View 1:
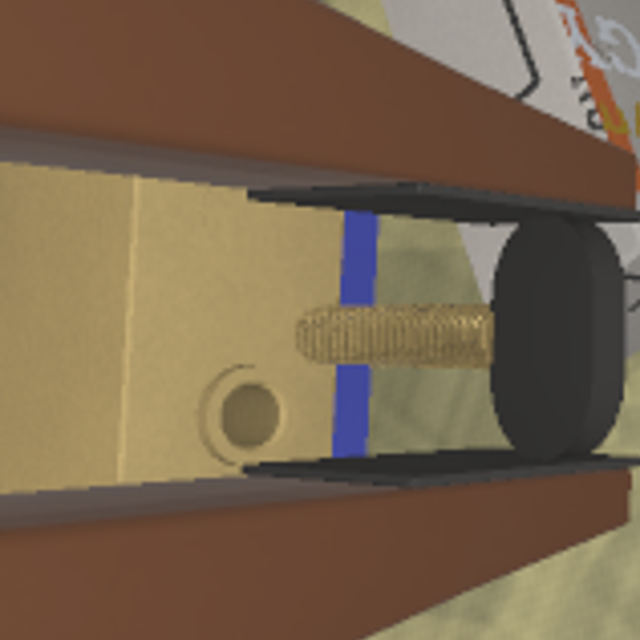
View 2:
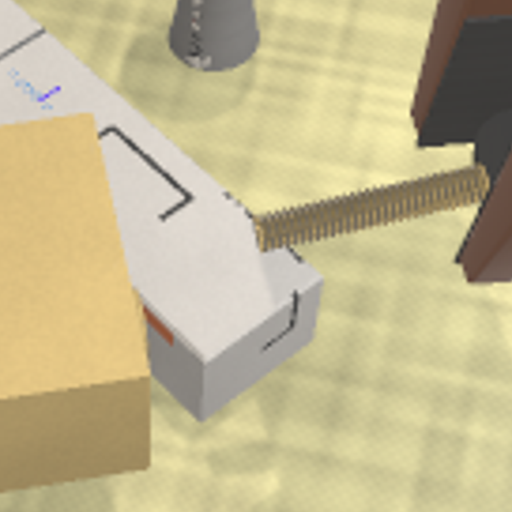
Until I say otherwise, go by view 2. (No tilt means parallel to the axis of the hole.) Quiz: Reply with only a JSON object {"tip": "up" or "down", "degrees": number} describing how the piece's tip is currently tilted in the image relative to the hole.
{"tip": "down", "degrees": 4}

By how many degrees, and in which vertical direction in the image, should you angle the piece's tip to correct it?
4° up

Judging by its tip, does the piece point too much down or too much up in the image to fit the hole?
down

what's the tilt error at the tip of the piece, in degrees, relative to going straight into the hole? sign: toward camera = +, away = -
-6°

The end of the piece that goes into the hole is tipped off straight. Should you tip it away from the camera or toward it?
toward

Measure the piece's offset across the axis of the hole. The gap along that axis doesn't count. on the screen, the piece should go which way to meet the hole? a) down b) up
a

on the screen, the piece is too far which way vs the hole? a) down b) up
b

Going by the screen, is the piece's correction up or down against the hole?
The correction is down on the screen.
